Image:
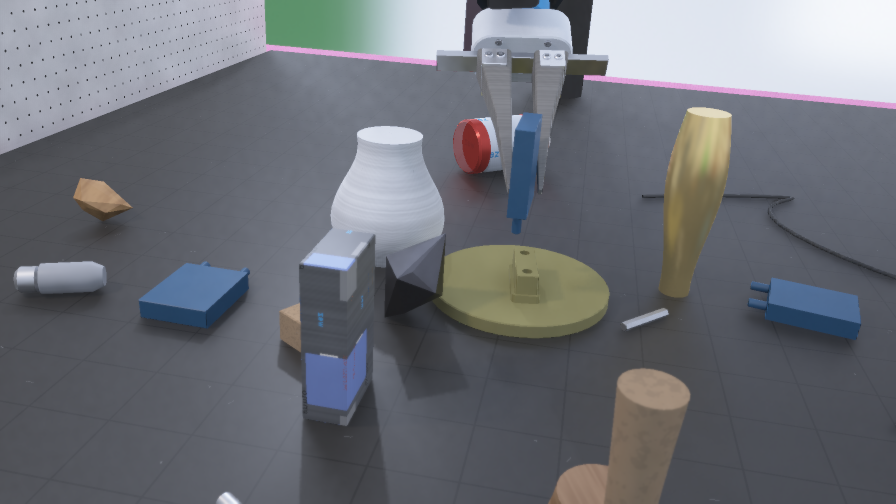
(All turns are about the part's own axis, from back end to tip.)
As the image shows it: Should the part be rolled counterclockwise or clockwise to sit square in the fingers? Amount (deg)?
9.7 deg counterclockwise

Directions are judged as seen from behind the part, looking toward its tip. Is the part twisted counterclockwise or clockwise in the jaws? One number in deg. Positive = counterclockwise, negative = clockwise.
-9.7

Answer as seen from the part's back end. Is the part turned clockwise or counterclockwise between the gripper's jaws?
clockwise

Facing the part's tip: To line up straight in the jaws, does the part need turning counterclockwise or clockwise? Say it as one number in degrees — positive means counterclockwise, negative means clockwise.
-9.7
